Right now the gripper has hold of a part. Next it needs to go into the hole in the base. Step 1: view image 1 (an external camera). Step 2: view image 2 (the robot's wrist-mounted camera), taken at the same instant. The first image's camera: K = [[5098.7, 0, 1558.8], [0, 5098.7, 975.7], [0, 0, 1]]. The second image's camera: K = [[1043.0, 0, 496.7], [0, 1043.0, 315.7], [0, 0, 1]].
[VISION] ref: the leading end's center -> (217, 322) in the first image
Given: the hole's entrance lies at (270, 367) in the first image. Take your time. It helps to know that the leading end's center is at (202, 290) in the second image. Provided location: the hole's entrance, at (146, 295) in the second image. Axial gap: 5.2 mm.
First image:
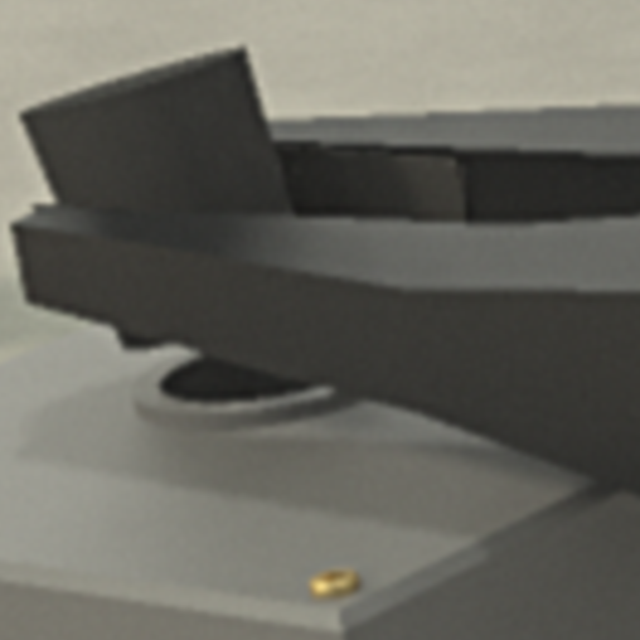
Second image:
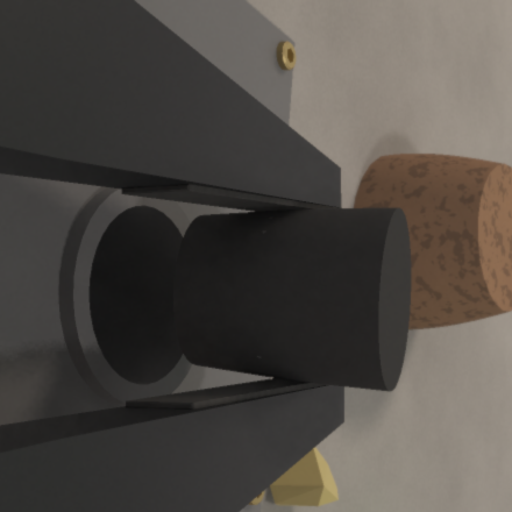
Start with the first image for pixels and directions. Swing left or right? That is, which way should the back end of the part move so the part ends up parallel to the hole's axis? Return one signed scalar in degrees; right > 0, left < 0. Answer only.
7

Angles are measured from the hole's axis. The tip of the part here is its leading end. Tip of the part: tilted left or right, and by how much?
Right by 7°

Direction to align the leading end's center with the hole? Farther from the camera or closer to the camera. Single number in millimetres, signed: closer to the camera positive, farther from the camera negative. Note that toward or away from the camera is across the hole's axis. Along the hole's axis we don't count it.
2.7

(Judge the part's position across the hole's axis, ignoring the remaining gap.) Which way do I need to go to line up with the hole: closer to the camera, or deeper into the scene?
Closer to the camera.

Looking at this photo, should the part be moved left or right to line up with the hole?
It should be moved right.

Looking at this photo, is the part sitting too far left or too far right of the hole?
It's sitting too far left.

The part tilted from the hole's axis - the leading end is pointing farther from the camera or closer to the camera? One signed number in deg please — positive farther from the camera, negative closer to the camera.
-9
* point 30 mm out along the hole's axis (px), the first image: (213, 96)
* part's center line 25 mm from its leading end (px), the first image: (138, 97)
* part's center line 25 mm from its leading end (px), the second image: (383, 299)
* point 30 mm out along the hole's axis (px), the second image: (355, 295)
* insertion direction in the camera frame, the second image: [-0.96, -0.01, 0.27]
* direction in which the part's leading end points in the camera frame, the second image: [-1.00, -0.05, 0.07]
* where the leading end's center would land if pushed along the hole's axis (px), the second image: (169, 290)
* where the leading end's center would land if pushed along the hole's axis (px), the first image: (227, 368)
